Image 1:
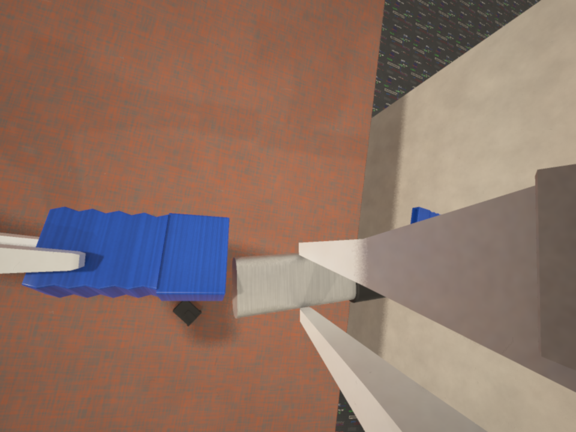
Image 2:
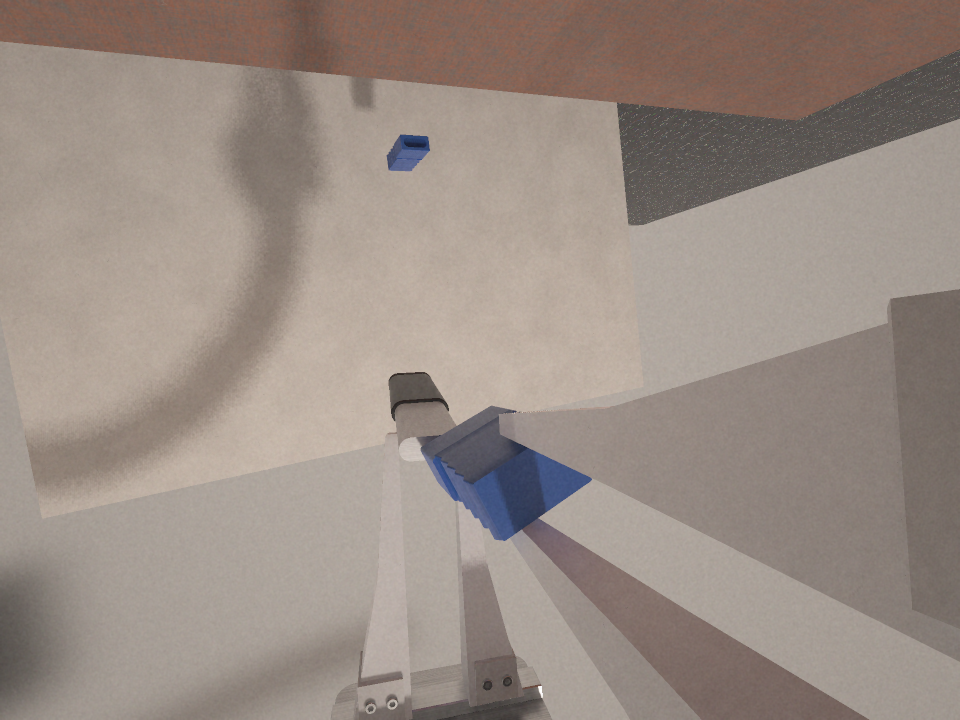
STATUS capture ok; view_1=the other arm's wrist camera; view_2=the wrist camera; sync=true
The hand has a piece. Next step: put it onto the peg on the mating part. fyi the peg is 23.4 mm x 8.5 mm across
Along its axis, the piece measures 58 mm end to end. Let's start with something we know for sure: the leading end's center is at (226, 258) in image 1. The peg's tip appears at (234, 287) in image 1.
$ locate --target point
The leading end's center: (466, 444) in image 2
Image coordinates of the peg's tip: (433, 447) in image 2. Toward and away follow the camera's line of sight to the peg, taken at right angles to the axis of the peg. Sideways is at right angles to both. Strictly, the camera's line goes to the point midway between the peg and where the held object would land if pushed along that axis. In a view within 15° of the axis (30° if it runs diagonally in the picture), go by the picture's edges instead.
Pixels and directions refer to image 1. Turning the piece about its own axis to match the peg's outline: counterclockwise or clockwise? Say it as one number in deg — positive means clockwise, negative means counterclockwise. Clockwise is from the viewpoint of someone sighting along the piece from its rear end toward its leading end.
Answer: 25

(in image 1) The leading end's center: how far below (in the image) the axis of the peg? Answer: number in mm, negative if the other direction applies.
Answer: -11.3

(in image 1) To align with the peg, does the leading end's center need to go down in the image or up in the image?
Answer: Down

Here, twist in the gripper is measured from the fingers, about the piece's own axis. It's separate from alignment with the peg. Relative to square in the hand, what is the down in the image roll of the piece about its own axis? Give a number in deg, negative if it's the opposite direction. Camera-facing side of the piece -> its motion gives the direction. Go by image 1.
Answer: -25

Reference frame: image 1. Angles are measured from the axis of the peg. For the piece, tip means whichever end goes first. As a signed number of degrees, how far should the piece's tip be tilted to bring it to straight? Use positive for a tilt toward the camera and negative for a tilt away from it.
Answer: -7°

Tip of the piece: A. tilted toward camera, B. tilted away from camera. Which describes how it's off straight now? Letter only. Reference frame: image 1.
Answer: A

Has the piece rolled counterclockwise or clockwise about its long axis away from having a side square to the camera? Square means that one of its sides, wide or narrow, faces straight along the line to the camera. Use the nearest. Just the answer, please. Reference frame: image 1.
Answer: Counterclockwise
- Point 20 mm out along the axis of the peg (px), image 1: (179, 294)
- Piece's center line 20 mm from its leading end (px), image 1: (171, 256)
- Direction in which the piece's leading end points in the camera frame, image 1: [0.96, 0.08, 0.26]
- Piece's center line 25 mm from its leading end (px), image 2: (489, 456)
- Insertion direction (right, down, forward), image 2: [-0.21, -0.12, 0.97]
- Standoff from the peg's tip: 2.9 mm
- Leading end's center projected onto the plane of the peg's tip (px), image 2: (465, 441)
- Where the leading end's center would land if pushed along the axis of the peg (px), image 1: (233, 258)

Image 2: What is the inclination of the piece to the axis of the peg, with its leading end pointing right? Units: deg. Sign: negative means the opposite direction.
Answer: -8

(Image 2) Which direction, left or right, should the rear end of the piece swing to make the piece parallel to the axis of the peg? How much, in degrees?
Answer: 8 degrees left
